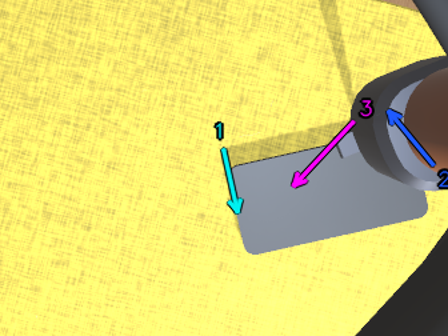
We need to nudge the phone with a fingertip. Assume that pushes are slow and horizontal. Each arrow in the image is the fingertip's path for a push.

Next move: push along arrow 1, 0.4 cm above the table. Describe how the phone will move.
It slides, and turns counterclockwise by about 20° (seen from above).

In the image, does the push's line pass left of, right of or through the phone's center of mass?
Left of it

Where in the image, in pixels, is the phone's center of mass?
(327, 191)

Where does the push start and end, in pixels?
From (223, 149) to (237, 211)
